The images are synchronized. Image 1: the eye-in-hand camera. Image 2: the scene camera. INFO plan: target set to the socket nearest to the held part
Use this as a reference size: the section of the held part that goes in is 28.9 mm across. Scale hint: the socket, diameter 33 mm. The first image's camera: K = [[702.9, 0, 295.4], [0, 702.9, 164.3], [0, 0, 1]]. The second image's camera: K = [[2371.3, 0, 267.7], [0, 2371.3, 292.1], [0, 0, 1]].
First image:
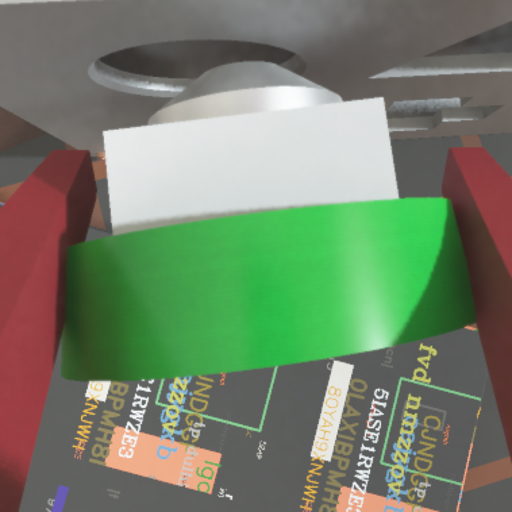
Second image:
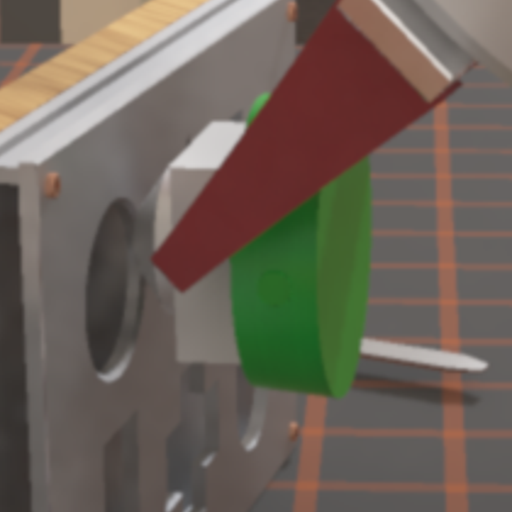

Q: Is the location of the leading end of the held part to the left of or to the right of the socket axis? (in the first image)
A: right
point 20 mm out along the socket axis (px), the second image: (218, 297)
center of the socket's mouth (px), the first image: (199, 72)
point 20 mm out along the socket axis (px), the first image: (205, 195)
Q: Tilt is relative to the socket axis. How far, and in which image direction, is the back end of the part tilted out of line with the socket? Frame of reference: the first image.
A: 4° to the right
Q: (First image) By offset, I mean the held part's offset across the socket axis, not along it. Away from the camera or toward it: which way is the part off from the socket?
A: toward
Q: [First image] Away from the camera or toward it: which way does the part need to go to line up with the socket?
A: away
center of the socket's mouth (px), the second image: (116, 289)
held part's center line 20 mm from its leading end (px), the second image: (244, 240)
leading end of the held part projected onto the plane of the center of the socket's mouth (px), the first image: (240, 56)
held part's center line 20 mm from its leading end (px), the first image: (257, 205)
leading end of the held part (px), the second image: (141, 237)
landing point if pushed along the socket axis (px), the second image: (127, 236)
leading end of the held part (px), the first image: (241, 74)
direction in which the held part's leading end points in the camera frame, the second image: [-0.98, -0.03, 0.21]
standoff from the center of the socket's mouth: 2.8 mm
